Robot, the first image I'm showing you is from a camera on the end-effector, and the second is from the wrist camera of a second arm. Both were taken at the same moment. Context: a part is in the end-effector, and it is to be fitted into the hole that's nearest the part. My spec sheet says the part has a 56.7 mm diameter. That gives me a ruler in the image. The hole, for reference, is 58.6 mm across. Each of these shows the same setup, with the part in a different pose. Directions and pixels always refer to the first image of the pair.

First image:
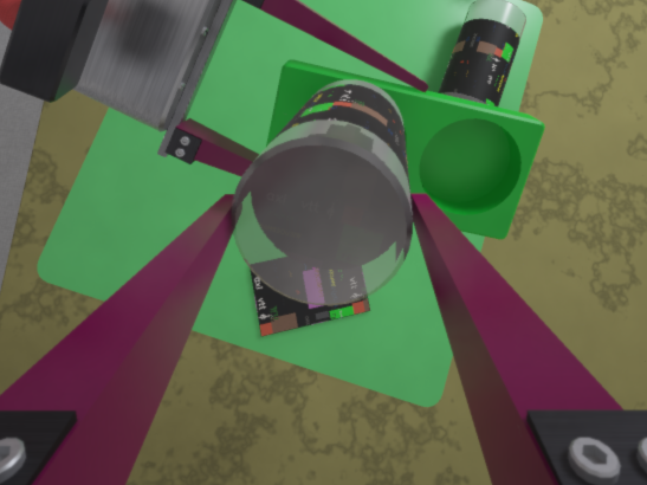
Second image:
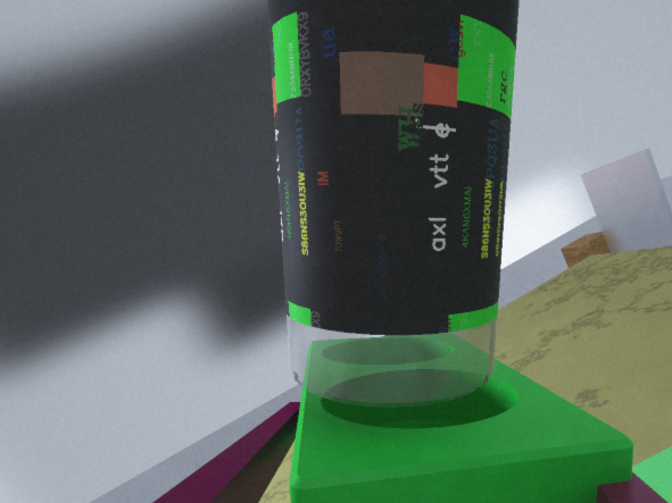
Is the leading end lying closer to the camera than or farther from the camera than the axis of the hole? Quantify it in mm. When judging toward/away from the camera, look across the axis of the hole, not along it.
Closer, 9.3 mm
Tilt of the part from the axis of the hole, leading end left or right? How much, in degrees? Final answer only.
Right, 6°
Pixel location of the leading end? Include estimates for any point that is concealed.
(351, 130)

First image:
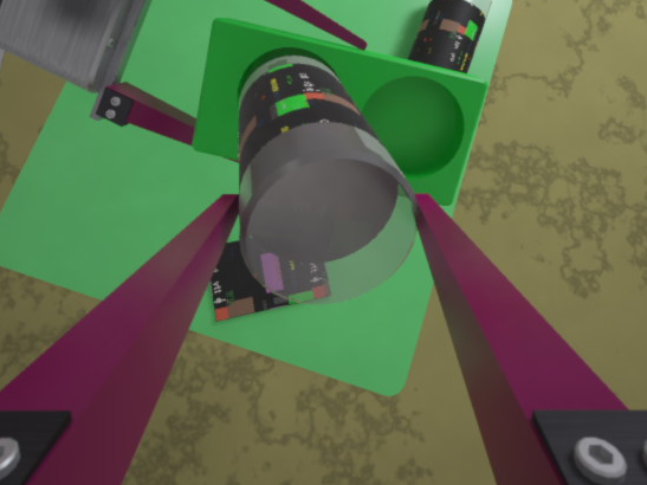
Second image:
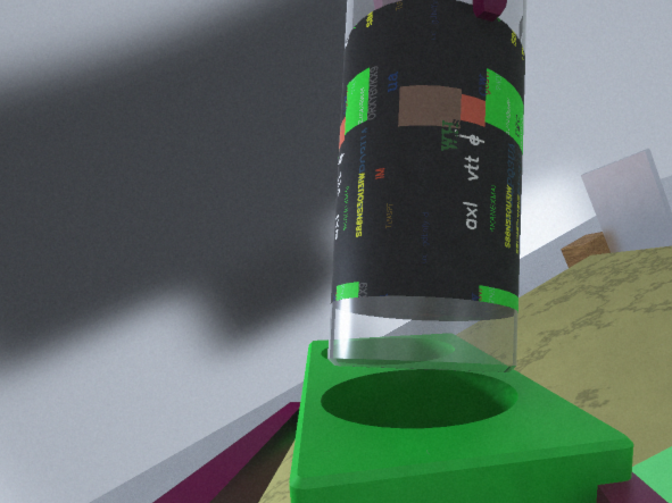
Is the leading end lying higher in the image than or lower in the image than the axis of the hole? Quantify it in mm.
Lower, 1.9 mm
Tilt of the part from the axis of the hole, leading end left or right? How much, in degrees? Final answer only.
Left, 11°
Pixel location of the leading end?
(292, 107)

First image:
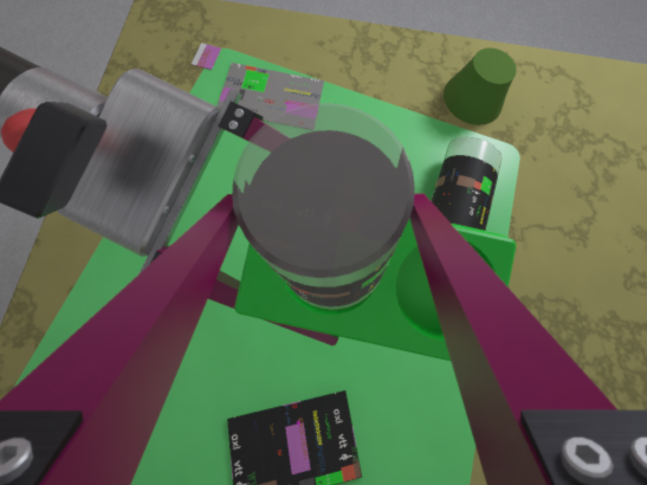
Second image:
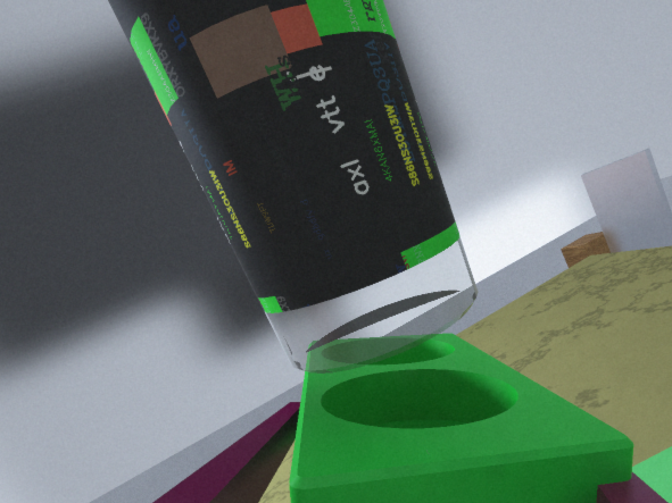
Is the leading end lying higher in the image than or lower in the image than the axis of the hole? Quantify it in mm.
Higher, 9.3 mm
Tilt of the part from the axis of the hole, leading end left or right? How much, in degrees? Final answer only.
0°
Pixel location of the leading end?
(333, 253)

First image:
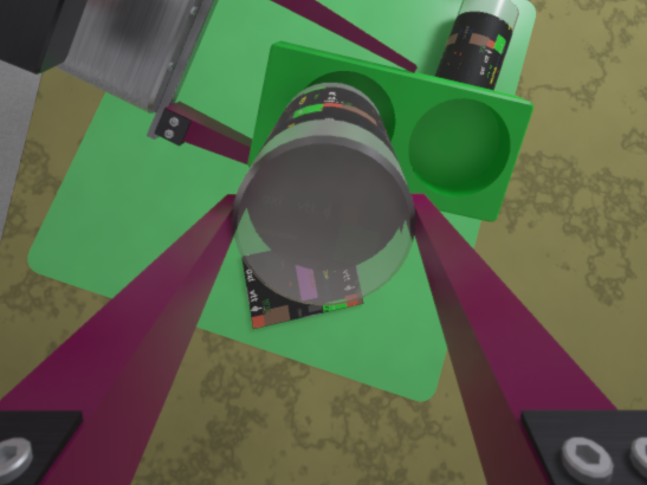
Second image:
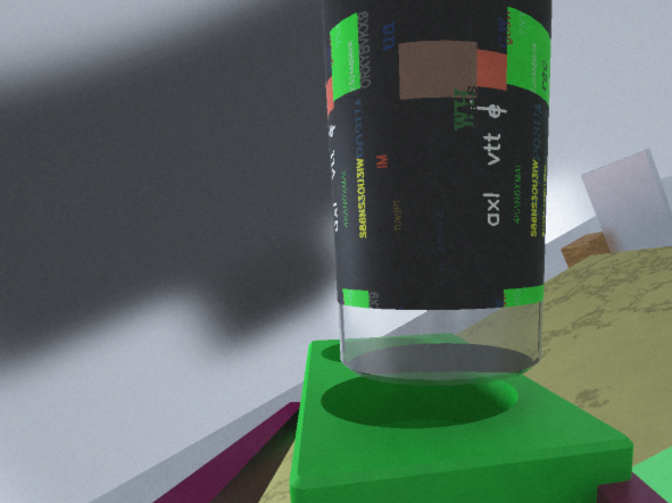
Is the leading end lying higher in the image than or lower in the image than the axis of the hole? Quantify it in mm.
Lower, 3.7 mm
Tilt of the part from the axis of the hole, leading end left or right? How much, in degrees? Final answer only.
0°
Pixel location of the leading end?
(331, 133)

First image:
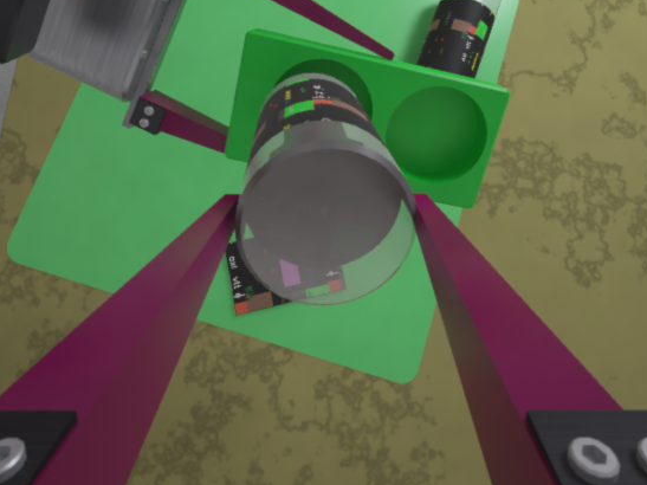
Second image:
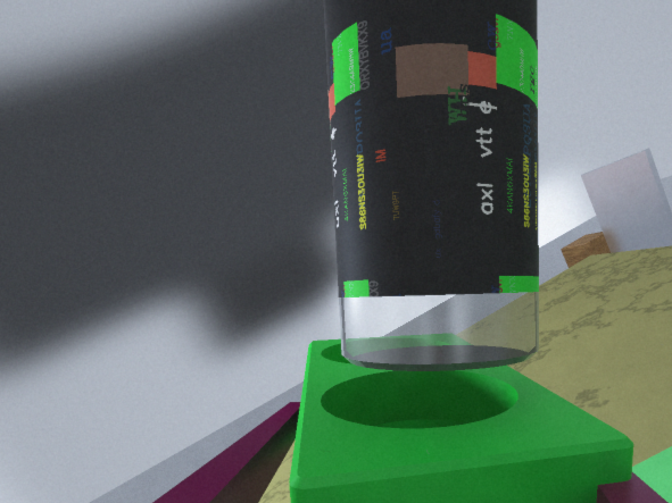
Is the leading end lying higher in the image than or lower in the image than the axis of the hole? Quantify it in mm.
Lower, 4.6 mm
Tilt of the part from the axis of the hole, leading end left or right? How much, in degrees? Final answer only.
Left, 4°
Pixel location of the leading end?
(311, 124)
